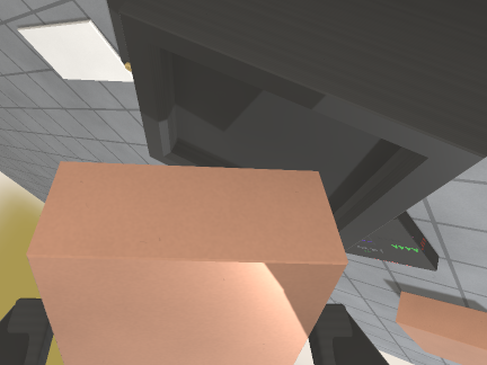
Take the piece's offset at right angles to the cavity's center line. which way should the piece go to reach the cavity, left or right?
right

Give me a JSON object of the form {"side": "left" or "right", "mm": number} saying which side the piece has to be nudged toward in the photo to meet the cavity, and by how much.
{"side": "right", "mm": 7.1}

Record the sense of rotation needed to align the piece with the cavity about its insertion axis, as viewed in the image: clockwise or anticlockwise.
clockwise

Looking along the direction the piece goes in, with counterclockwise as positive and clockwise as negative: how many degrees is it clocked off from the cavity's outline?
2°

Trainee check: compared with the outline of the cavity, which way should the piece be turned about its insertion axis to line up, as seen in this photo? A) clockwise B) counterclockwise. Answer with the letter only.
A

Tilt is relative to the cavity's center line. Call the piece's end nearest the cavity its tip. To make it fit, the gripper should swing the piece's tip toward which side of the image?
Right

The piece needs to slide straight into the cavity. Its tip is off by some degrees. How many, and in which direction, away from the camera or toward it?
24 degrees, away from the camera.

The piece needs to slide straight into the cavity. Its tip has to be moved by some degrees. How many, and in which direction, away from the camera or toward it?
24 degrees, toward the camera.

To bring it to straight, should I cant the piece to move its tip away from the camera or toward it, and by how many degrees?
Tip toward the camera, 24°
